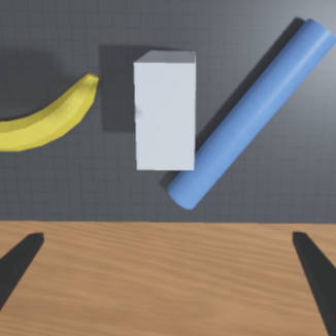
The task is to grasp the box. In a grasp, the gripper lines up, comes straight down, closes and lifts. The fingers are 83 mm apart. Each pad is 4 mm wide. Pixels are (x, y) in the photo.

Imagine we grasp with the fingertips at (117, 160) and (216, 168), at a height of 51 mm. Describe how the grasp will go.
The fingers miss it, and close on air.
